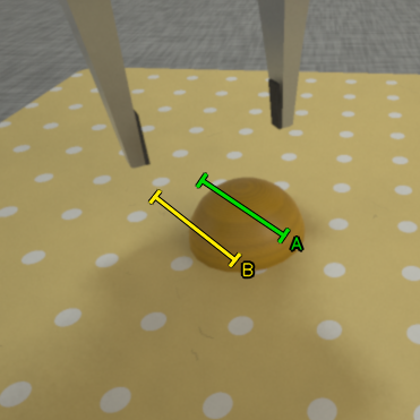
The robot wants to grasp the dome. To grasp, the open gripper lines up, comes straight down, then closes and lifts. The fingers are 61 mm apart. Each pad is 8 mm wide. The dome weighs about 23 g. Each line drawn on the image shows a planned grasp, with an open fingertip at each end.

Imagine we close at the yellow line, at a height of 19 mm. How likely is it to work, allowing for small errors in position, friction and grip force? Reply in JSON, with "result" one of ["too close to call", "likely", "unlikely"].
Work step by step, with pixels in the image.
Open fingertips: (155, 196) and (234, 259)
Way in: clear.
Between the pads: nothing. They close 5 mm to the side of it.
Answer: {"result": "unlikely"}
